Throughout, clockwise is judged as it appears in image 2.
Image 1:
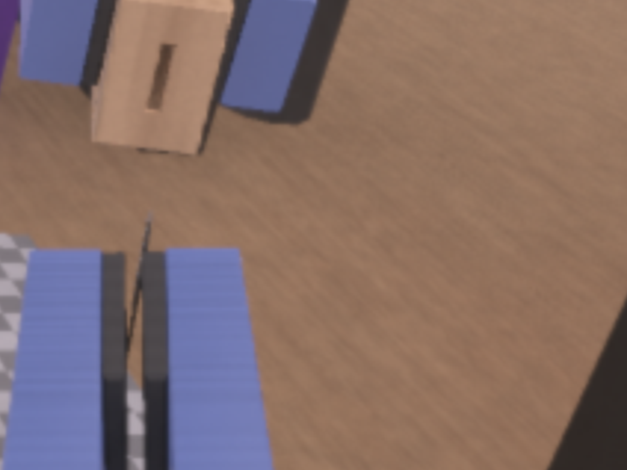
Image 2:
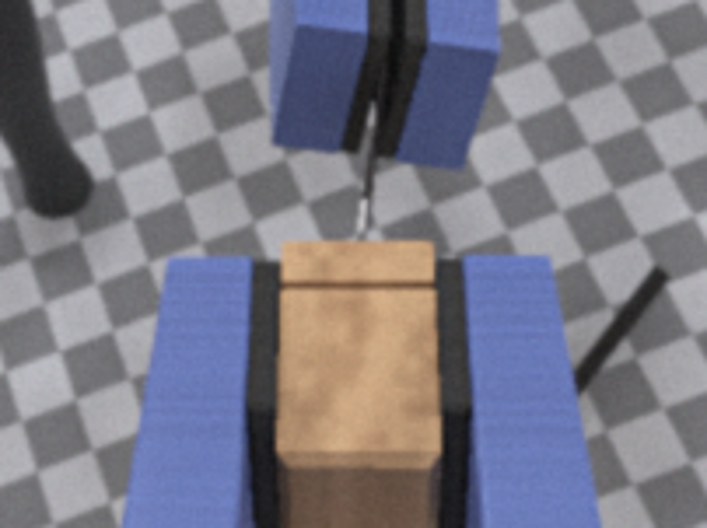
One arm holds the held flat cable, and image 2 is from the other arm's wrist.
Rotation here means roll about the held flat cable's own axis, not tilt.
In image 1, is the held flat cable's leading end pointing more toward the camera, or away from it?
Away

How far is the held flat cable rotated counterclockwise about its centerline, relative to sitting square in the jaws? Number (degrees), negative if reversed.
11
